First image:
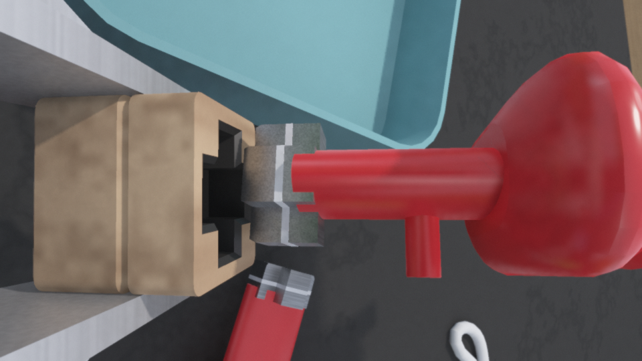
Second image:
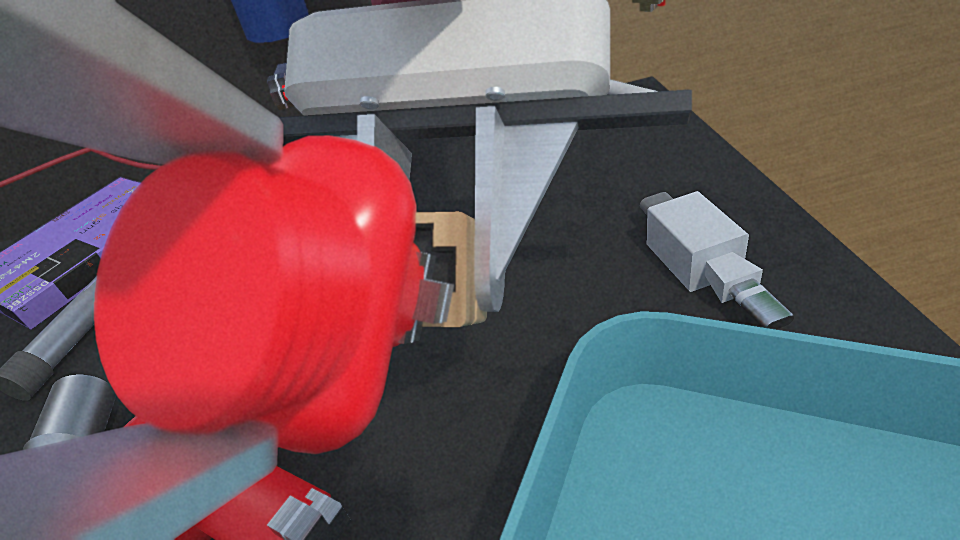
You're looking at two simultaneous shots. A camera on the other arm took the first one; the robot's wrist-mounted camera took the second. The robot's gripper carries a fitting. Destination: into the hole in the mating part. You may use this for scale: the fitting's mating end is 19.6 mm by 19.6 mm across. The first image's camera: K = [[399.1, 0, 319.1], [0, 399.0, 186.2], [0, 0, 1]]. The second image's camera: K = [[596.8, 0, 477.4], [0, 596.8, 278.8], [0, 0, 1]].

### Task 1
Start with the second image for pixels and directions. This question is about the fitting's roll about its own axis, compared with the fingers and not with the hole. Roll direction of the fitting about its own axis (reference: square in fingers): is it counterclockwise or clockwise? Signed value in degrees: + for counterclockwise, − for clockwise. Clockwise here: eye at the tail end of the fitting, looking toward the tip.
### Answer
-11
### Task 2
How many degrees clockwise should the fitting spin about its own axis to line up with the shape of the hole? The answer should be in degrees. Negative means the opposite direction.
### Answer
-11
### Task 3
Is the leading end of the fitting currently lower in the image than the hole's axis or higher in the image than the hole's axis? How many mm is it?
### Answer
lower, 6 mm
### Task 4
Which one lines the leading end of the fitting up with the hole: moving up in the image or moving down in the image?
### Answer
up
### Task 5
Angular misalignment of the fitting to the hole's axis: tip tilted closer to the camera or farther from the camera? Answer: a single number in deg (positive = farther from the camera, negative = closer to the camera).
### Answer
0
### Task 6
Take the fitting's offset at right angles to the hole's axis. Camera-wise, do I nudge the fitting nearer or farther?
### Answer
farther
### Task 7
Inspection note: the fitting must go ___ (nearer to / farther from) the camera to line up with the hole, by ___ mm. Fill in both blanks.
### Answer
Farther from, 2 mm
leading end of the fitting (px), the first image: x=259, y=186
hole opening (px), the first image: x=230, y=193
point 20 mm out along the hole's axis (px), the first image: x=357, y=193
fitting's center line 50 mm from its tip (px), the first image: x=569, y=185
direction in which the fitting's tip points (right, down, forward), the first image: [-0.99, 0.00, 0.13]
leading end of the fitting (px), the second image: x=411, y=294
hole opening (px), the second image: x=411, y=269
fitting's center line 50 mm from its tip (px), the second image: x=296, y=293
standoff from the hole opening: 3 mm
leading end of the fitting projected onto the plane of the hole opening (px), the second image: x=415, y=294
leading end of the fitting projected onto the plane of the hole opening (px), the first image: x=242, y=187
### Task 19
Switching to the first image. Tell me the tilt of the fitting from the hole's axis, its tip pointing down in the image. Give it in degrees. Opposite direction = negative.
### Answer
0
